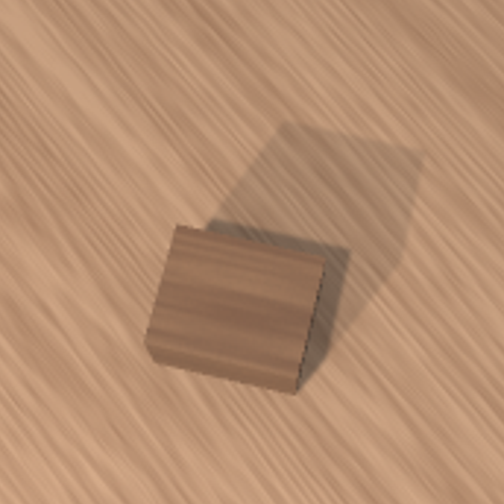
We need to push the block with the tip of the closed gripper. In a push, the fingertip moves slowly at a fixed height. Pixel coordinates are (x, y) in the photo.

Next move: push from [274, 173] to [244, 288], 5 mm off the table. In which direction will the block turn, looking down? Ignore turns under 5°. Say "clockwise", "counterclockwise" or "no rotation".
no rotation
